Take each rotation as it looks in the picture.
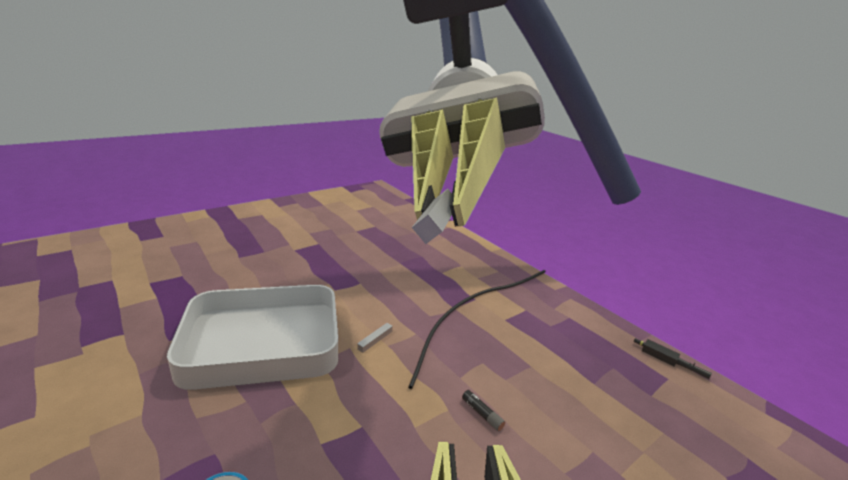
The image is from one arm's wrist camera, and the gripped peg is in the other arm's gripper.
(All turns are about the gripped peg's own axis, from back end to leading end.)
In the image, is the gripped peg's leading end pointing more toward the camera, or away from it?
toward
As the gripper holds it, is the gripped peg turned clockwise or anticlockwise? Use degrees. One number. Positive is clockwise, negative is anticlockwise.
-28.6
